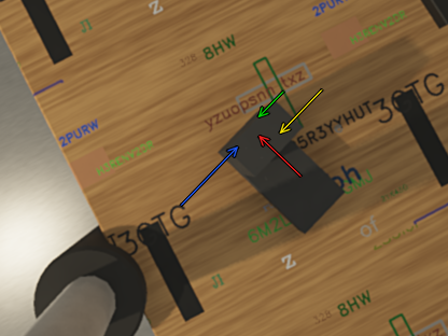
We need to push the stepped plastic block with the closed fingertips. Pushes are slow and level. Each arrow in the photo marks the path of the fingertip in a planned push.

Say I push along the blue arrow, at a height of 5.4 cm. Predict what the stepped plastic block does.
It slides, and turns clockwise by about 10° (seen from above).
